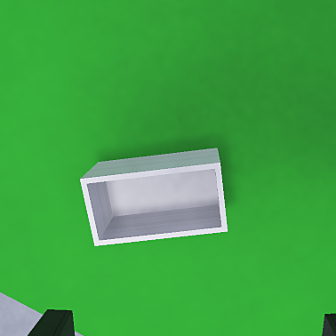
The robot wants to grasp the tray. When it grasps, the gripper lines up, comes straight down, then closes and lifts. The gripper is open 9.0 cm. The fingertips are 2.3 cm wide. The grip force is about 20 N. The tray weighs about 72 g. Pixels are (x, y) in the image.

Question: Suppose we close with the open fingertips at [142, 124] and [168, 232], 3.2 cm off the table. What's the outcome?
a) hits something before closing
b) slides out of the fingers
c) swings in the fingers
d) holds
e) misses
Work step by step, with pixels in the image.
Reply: Way in: clear.
The fingers overlap it by 2.4 cm from their tips.
Width at the pads: 5.3 cm
Once gripped, the pads press on it head-on.
Weight: about 72 g
Center of mass: [159, 193], 0.2 cm horizontally from the middle of where it's gripped
The pads can hold that.
Answer: d
